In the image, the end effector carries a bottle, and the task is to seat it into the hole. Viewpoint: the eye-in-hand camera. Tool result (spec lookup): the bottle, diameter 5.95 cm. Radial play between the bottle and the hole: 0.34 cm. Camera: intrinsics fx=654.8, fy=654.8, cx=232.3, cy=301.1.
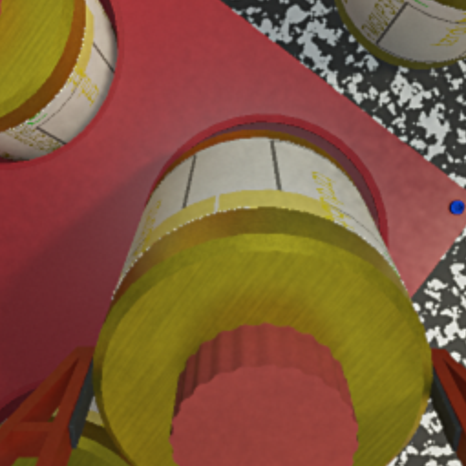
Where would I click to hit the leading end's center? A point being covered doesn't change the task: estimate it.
x=254, y=239
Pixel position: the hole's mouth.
x=264, y=240
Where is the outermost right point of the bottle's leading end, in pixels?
x=358, y=240
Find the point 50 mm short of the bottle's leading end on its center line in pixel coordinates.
x=259, y=338
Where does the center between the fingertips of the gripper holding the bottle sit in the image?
x=260, y=357
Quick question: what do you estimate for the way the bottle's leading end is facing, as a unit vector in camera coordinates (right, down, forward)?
[0.01, -0.48, 0.88]
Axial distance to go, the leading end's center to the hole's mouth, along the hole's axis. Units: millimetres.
Hard to tell from nearly end-on: about 0 to 20 mm. A side view would help.
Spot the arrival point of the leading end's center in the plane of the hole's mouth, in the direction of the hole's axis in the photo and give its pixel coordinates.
x=253, y=239
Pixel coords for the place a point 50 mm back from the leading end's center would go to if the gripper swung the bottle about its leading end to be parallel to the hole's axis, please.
x=263, y=239
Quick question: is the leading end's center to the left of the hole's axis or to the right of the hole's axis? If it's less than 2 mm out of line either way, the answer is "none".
Left
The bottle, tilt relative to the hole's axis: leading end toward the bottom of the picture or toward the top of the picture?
Up
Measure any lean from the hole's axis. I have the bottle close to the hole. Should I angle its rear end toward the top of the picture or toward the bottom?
Top
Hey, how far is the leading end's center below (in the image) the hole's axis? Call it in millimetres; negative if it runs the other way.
-0.3
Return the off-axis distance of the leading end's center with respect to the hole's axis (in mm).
3.2 mm
